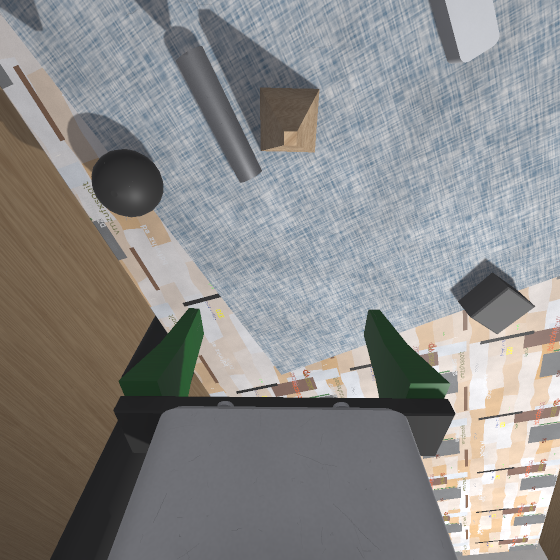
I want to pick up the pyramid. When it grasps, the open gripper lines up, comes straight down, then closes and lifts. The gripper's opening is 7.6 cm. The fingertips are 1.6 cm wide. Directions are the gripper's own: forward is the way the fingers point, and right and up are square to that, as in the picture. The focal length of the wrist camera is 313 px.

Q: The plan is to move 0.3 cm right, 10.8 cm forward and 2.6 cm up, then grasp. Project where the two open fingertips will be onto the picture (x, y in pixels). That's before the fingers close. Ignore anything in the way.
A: (235, 194) and (342, 195)

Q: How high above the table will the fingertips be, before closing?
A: 7.6 cm

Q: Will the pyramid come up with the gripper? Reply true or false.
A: false
